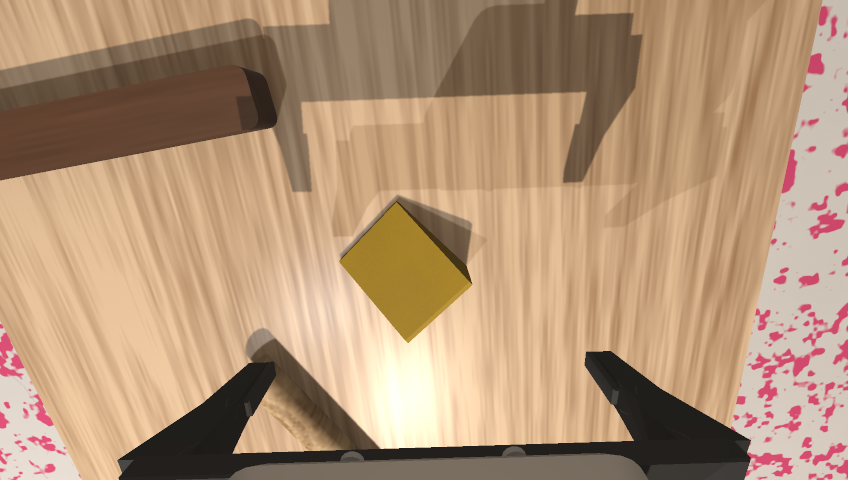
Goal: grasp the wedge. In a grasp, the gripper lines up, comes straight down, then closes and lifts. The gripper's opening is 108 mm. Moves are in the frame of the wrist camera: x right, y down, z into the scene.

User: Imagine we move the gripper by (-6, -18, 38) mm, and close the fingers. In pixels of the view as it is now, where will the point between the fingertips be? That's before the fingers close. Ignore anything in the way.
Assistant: (415, 294)

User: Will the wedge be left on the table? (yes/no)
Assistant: yes

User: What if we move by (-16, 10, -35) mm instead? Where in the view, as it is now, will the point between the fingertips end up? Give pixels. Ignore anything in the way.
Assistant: (367, 453)

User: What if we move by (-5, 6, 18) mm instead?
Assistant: (416, 362)

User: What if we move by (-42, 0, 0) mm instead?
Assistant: (309, 362)

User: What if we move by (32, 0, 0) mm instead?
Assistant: (520, 362)

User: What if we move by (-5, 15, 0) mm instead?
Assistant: (415, 405)

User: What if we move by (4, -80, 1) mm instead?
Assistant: (440, 135)

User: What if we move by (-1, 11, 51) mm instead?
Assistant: (425, 349)

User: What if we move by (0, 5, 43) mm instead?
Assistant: (427, 342)
